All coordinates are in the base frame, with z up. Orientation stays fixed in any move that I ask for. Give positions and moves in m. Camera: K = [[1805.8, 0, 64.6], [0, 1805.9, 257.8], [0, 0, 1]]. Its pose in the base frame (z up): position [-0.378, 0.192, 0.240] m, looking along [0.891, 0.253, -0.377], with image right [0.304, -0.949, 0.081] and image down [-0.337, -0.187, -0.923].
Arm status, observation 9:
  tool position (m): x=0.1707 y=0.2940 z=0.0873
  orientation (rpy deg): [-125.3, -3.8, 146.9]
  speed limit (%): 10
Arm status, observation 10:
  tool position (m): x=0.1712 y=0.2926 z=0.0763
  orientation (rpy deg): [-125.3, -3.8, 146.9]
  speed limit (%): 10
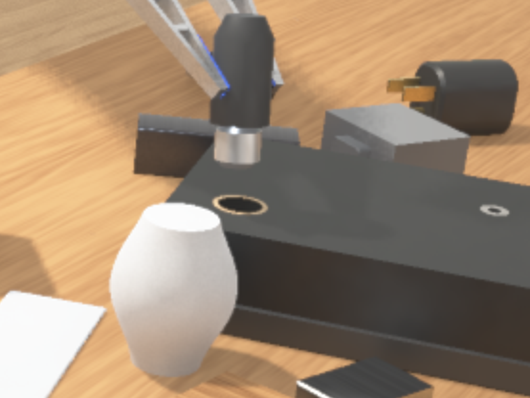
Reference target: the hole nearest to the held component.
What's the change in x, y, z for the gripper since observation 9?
x=0.0005 y=-0.0014 z=-0.0110
